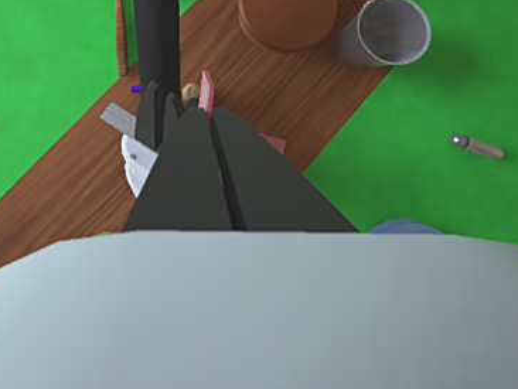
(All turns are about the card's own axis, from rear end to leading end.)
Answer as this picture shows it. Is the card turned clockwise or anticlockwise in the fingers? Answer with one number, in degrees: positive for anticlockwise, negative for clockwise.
-6
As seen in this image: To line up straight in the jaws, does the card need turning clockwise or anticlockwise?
anticlockwise
